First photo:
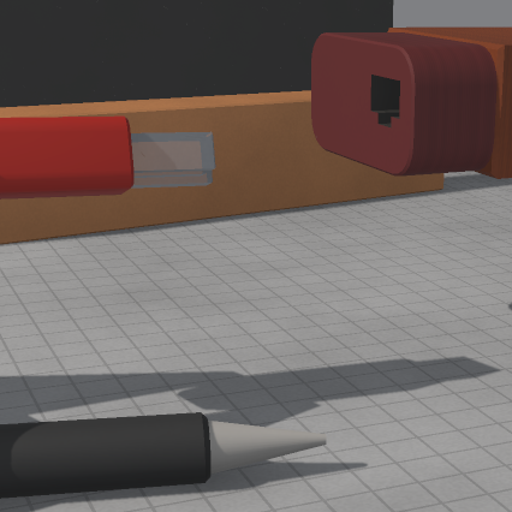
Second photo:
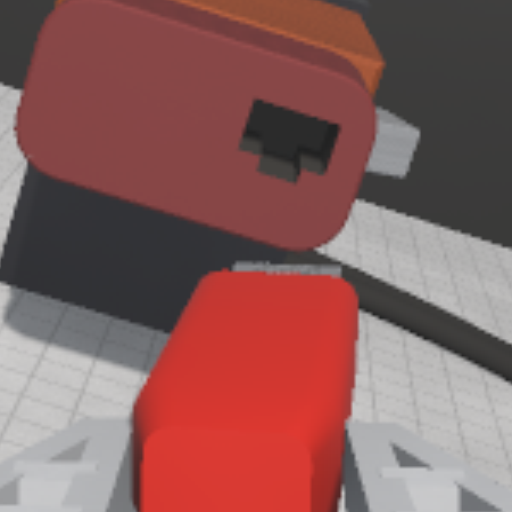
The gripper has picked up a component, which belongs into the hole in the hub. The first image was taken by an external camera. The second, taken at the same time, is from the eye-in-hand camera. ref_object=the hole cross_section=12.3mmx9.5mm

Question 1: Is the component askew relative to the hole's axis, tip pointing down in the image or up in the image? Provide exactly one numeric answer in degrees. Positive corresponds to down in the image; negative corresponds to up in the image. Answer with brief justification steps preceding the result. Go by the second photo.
Tip at [287, 292]
50 mm back along its center line: [235, 461]
If it were straight, that would be at [302, 490]
The difference has a component of 27.1 px up in the image
At about 11.65 px/mm, that's 27.1 / 11.65 = 2.3 mm
Its back end leans asin(2.3 / 50) = 3° that way, so its tip points down in the image
Answer: 3

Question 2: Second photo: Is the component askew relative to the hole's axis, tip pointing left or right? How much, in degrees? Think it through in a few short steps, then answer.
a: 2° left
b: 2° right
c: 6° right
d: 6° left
Tip at [287, 292]
50 mm back along its center line: [235, 461]
If it were straight, that would be at [302, 490]
The difference has a component of 67.6 px left
At about 12.57 px/mm, that's 67.6 / 12.57 = 5.4 mm
Its back end leans asin(5.4 / 50) = 6° that way, so its tip points right
Answer: c

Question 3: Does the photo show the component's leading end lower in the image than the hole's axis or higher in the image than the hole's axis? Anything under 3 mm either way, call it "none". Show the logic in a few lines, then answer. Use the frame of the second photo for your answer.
Tip at [287, 292], hole at [289, 137]
Gap along the axis ≈ 38.0 mm
Pushed straight in, it lands at [281, 204]
Its miss has a component of 67.5 px down in the image
Scale that way ≈ 7.22 px/mm
Offset = 67.5 / 7.22 = 9.3 mm
Answer: lower

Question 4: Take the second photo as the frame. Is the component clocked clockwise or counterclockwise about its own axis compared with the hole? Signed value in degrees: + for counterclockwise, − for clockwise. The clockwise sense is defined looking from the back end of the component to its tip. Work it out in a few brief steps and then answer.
Across its tip, its midline runs from [236, 290] to [339, 295]
Matched to the hole, that would run from [238, 275] to [337, 309]
So it's rolled about 17° counterclockwise
Answer: 17
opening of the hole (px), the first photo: [385, 96]
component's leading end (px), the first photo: [207, 154]
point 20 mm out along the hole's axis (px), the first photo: [292, 99]
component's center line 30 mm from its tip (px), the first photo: [38, 158]
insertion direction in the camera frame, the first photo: [0.87, -0.14, 0.48]
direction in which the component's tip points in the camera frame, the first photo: [0.92, -0.09, 0.38]
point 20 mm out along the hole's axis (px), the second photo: [293, 172]
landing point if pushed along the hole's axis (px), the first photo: [388, 144]

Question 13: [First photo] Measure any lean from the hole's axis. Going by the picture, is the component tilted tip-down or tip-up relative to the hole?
tip-down
